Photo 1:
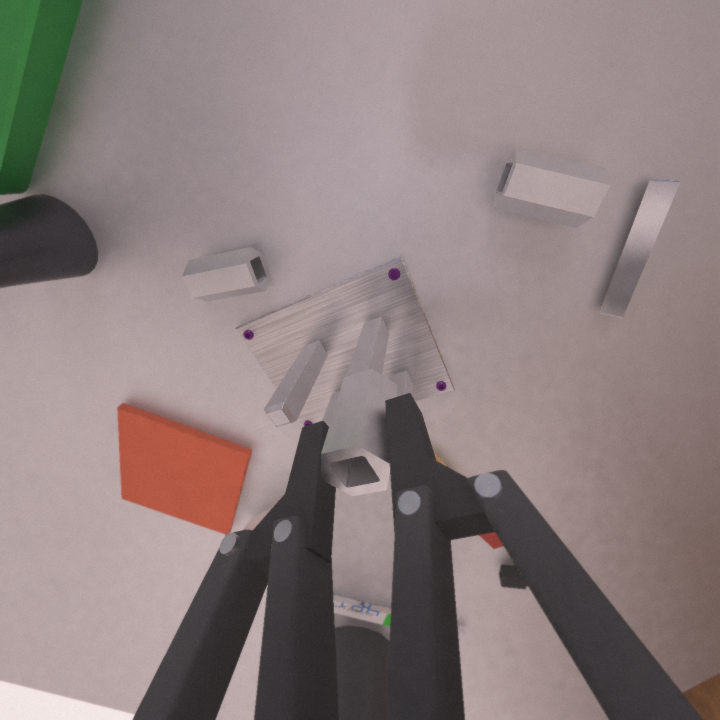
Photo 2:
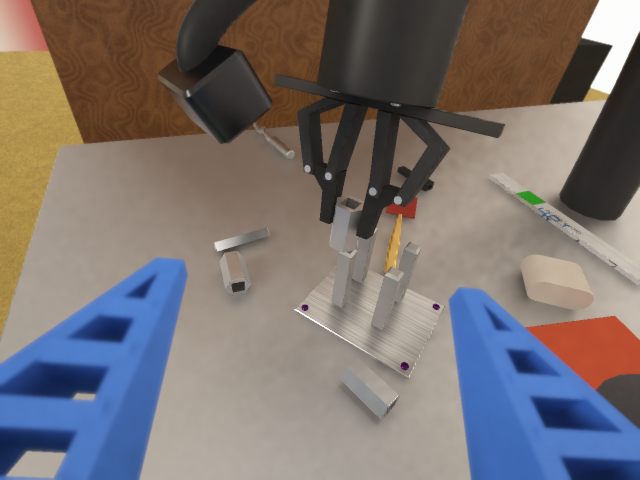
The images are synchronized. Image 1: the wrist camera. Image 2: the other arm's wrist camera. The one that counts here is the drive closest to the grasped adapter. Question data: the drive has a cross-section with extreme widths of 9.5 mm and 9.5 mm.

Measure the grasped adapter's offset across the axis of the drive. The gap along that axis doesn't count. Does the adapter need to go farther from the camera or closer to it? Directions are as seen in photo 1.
Farther from the camera, by 3.7 mm.

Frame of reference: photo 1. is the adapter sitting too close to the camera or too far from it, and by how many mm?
too close to the camera, 3.7 mm

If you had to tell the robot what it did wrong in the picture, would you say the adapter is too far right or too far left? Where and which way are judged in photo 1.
I'd say it's too far right.

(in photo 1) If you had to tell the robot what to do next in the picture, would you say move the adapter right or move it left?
I'd say move it left.

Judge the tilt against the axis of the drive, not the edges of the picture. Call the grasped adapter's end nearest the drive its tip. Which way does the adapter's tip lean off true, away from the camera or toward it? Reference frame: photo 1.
Toward

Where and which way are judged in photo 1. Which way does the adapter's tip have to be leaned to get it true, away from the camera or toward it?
Away
